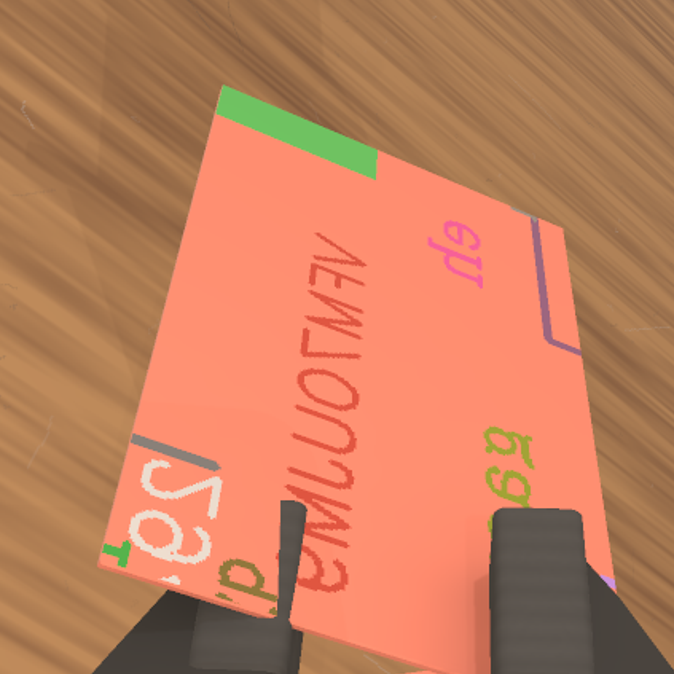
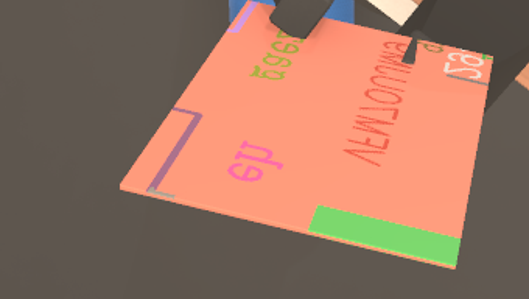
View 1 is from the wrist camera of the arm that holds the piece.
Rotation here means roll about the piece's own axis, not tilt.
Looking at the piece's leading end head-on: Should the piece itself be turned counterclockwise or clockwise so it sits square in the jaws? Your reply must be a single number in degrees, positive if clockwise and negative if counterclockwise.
26

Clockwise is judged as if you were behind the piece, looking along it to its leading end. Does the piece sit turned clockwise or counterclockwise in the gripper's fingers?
Clockwise

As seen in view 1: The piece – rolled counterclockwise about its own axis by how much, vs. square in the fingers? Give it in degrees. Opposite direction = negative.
-26

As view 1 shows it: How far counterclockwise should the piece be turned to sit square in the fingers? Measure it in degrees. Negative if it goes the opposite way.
26
